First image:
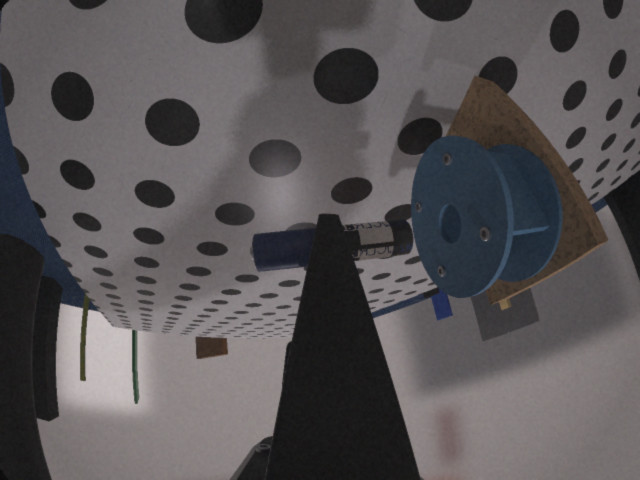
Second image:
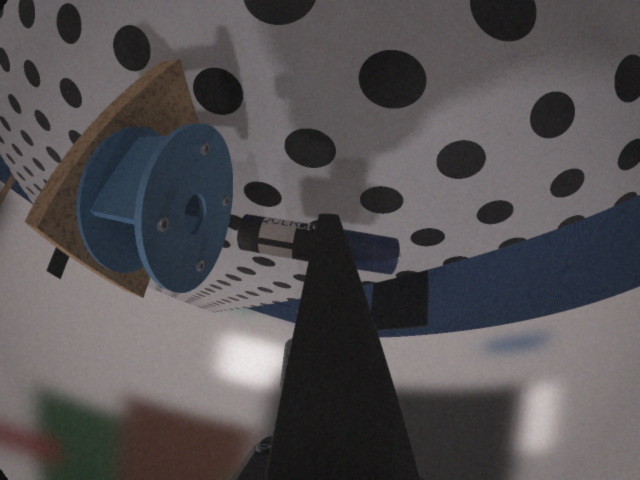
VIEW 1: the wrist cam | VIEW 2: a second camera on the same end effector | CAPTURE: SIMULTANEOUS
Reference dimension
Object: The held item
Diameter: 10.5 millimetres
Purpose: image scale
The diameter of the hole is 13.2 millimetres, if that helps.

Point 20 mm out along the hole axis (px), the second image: (253, 223)
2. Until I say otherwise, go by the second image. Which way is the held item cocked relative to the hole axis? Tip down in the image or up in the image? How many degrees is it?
0°
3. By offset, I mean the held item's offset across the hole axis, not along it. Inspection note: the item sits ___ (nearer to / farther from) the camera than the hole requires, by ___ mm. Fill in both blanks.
Nearer to, 1.3 mm
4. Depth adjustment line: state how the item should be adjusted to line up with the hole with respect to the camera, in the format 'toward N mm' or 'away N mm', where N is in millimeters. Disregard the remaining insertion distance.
away 1.3 mm
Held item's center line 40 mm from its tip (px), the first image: (269, 251)
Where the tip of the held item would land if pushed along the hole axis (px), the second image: (192, 223)
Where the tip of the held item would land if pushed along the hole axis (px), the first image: (452, 231)
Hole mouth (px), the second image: (195, 214)
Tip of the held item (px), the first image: (406, 236)
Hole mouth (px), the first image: (449, 223)
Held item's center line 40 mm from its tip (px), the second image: (381, 254)
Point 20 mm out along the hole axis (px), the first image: (396, 228)
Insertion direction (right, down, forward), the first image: [0.99, -0.10, 0.13]
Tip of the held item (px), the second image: (243, 231)
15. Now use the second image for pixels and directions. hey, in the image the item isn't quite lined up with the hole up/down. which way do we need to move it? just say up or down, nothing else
up
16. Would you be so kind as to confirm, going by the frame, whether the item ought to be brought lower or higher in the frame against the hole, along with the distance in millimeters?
Higher, 2.8 mm
